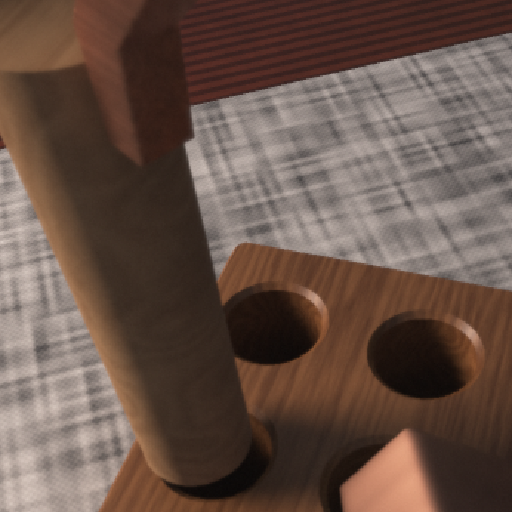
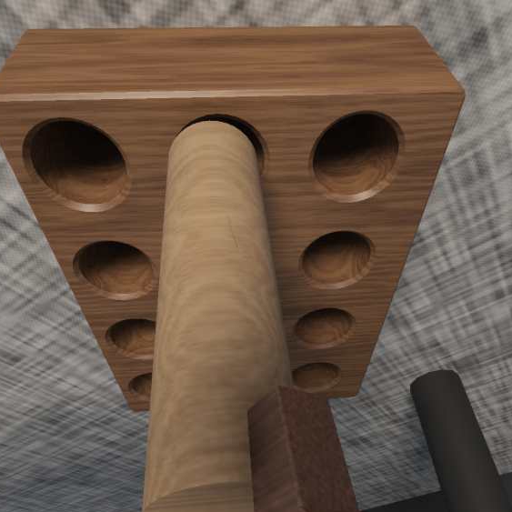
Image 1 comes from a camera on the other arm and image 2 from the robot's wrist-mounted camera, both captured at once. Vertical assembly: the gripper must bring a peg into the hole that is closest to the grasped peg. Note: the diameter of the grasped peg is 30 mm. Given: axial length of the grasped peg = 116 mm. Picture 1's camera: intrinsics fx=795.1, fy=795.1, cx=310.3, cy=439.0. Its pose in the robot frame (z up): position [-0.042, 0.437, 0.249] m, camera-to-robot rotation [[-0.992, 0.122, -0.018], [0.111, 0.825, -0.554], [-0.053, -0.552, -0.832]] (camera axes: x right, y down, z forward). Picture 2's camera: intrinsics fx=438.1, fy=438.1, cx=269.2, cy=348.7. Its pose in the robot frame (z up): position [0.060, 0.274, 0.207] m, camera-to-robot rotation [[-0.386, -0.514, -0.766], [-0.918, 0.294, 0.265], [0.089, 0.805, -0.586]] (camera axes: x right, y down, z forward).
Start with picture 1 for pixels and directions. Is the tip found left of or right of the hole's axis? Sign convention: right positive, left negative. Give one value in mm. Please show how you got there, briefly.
Tip at [197, 439], hole at [216, 447]
Gap along the axis ≈ 6.3 mm
Pushed straight in, it lands at [201, 451]
Its miss has a component of 15.0 px left
Scale that way ≈ 3.57 px/mm
Offset = 15.0 / 3.57 = 4.2 mm
Answer: -4.2
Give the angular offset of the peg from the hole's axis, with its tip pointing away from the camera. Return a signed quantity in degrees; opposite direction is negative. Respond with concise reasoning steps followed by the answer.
Tip at [197, 439]
50 mm back along its center line: [155, 312]
If it were straight, that would be at [159, 315]
The difference has a component of 4.0 px farther from the camera
At about 3.26 px/mm, that's 4.0 / 3.26 = 1.2 mm
Its back end leans asin(1.2 / 50) = 1° that way, so its tip points closer to the camera
Answer: -1
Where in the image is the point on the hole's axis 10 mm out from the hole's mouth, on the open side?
[210, 427]
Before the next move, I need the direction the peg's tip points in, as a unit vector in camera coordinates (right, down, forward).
[0.07, 0.57, 0.82]
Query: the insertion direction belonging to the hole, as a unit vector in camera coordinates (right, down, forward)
[0.05, 0.55, 0.83]
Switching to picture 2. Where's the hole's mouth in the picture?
[220, 164]
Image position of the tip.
[213, 166]
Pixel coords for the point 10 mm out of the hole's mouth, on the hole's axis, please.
[221, 181]
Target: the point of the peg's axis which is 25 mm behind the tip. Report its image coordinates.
[215, 210]
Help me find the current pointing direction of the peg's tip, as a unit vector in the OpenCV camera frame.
[-0.10, -0.79, 0.61]
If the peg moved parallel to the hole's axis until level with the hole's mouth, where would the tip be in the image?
[213, 155]
